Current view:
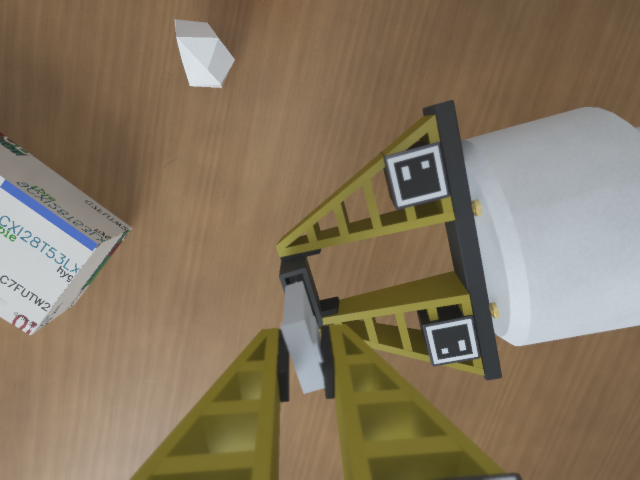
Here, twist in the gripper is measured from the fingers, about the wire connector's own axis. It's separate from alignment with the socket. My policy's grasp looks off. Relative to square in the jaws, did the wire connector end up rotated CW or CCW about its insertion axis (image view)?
CCW

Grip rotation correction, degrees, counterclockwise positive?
-14.0°
